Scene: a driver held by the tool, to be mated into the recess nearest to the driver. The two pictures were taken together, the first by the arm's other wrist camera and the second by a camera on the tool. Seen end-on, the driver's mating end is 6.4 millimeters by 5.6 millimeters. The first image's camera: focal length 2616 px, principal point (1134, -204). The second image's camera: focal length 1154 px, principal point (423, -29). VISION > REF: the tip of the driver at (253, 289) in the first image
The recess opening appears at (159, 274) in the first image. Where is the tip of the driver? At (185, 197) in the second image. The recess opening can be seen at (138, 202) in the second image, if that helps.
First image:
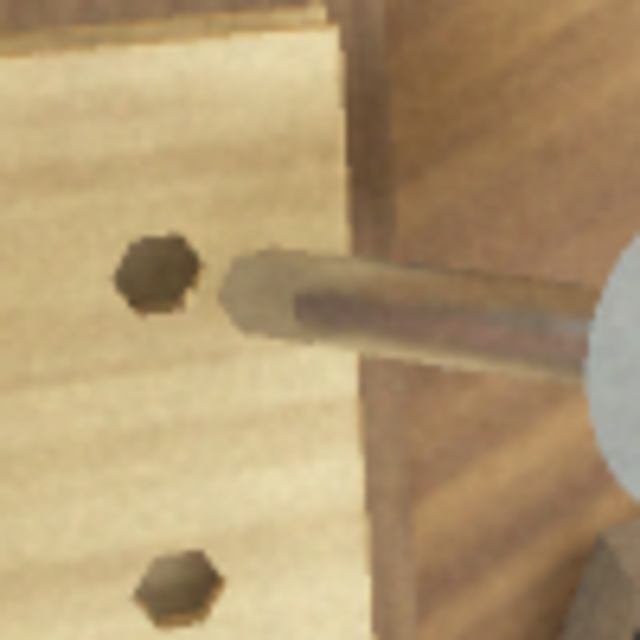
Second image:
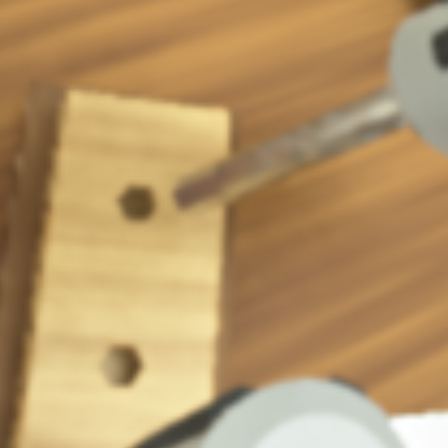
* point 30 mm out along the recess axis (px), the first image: (193, 401)
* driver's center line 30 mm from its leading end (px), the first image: (515, 326)
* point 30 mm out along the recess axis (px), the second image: (185, 140)
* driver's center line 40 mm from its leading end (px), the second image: (386, 109)
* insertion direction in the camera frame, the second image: [-0.41, 0.44, 0.80]
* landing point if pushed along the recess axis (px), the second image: (176, 208)
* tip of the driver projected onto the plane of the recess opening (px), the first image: (245, 267)
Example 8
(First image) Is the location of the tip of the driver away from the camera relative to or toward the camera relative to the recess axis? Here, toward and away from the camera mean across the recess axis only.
away
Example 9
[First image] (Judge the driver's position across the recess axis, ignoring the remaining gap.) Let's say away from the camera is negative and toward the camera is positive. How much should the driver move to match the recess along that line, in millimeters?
+2 mm
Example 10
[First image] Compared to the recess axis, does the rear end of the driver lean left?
no
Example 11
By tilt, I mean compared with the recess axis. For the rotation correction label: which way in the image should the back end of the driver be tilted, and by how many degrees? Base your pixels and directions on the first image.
Left, 28°
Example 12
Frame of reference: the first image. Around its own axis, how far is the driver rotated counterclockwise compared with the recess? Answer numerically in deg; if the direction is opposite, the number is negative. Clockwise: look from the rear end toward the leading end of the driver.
0
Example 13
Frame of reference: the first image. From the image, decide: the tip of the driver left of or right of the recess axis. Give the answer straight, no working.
right
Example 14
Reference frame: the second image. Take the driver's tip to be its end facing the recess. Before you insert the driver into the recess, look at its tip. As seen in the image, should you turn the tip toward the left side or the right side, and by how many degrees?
The right side, 27 degrees
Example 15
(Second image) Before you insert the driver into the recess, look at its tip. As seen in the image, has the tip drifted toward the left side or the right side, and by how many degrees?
The left side, 27 degrees
